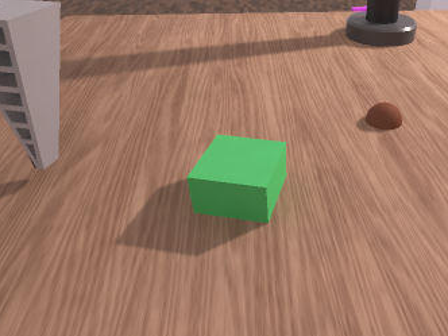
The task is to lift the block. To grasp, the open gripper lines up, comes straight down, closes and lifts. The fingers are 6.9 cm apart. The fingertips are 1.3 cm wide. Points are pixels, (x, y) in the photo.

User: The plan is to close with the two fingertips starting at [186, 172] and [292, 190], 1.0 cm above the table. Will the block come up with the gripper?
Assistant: Yes
